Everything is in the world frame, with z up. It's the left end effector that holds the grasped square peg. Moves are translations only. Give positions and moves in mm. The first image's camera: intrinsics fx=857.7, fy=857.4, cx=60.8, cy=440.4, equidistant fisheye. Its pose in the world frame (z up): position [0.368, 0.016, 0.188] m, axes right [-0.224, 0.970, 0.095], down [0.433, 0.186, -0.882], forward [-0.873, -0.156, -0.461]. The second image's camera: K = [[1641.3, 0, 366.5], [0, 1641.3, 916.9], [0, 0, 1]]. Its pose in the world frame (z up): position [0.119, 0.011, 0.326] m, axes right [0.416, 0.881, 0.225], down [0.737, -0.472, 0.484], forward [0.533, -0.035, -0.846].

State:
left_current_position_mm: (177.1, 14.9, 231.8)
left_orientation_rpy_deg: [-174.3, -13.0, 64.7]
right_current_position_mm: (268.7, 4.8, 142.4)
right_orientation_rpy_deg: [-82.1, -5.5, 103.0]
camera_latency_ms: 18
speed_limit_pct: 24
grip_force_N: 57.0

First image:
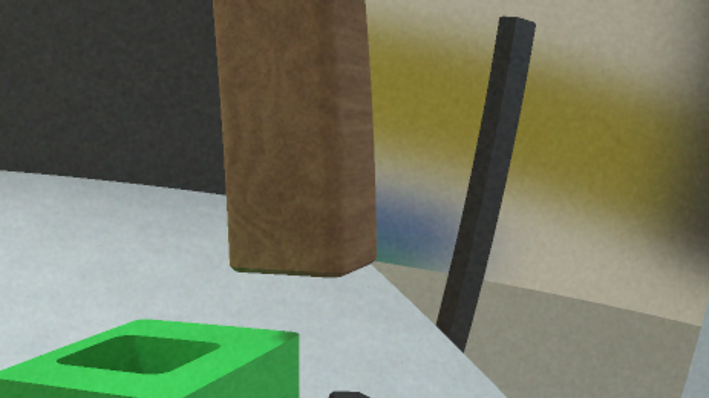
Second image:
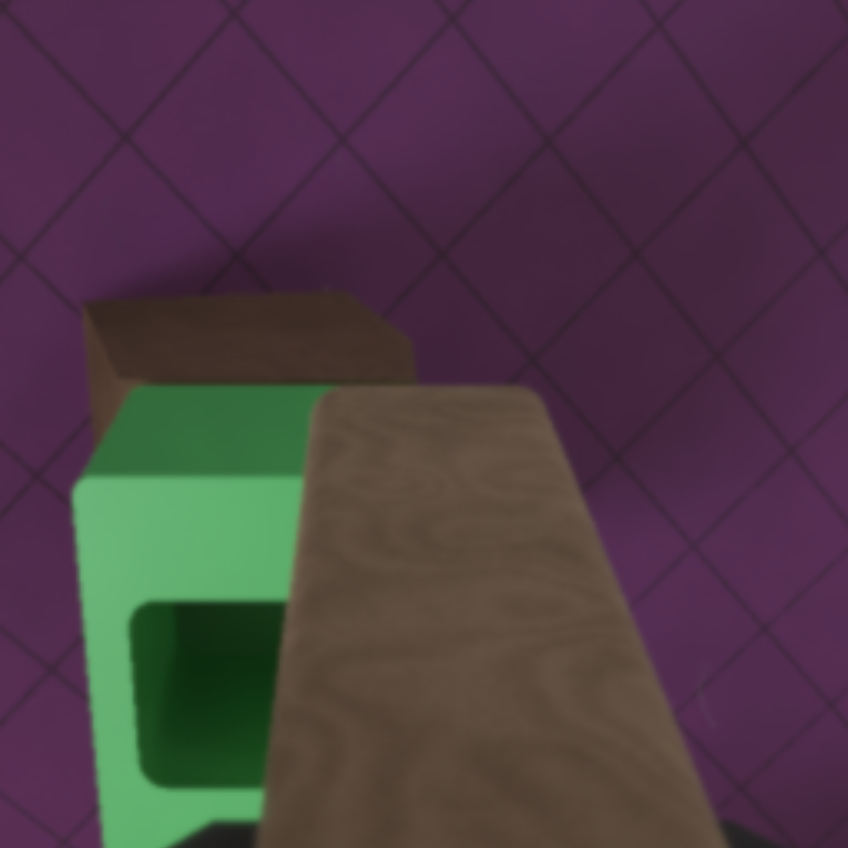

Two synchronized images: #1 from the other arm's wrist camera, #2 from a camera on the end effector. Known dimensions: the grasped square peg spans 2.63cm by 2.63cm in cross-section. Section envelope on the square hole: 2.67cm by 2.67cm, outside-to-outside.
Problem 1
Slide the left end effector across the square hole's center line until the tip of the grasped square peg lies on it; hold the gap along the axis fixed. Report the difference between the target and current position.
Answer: (16.9, -34.1, -5.5)
